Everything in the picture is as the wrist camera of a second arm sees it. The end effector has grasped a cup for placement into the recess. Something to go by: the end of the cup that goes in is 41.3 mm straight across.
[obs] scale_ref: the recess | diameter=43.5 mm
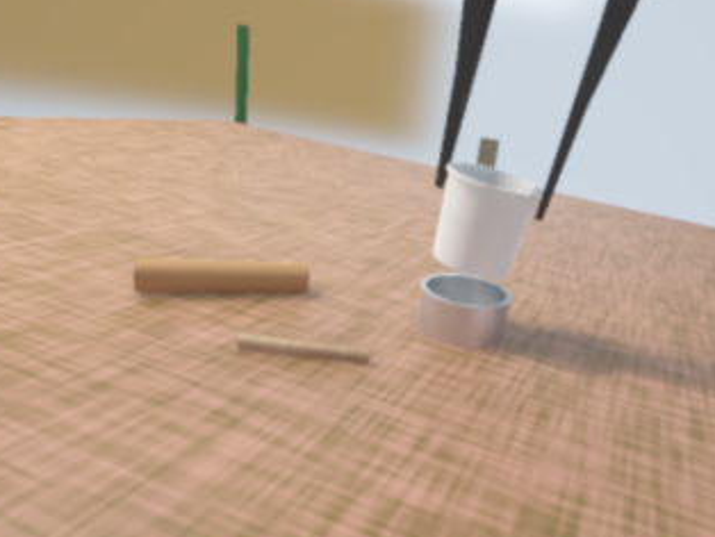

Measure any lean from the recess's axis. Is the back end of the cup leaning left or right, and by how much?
Right, 6°
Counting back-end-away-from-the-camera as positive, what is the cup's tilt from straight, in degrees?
-3 degrees
